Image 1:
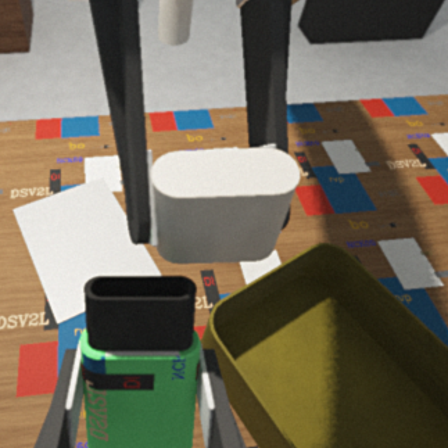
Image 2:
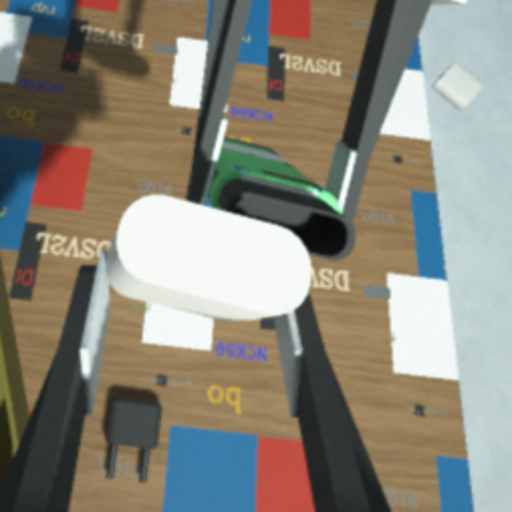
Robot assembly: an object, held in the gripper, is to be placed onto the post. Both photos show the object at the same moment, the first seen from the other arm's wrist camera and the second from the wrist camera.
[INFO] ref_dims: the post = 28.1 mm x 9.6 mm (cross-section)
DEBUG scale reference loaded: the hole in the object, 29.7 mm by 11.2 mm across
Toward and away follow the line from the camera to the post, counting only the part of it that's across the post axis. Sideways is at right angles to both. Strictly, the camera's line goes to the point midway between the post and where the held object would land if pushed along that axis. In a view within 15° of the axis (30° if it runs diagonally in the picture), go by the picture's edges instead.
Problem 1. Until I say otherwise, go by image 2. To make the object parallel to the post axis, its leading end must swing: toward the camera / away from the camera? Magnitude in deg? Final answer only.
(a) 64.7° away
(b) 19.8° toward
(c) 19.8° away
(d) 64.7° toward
b
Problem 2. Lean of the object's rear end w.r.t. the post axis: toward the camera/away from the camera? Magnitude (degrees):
toward, 19.8°
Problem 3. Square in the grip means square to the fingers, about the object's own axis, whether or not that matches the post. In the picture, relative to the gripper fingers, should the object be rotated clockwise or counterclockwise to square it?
It should be rotated counterclockwise.
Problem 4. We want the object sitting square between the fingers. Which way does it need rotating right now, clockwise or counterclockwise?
It needs rotating counterclockwise, by 12.0°.
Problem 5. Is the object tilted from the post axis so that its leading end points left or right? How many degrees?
left, 17.4°
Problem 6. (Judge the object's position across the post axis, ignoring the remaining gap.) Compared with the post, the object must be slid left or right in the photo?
Right
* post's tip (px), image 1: (140,286)
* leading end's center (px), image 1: (214,241)
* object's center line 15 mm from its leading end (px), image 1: (219,208)
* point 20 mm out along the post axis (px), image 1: (140,215)
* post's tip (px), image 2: (290,226)
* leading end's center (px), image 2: (183,273)
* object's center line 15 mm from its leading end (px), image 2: (198,264)
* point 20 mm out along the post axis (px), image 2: (313,255)
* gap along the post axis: 4.9 mm
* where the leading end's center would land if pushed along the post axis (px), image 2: (182,265)
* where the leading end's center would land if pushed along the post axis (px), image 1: (212,256)
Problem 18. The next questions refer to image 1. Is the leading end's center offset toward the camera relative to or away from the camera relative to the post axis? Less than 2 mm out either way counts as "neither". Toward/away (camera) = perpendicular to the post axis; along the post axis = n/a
away
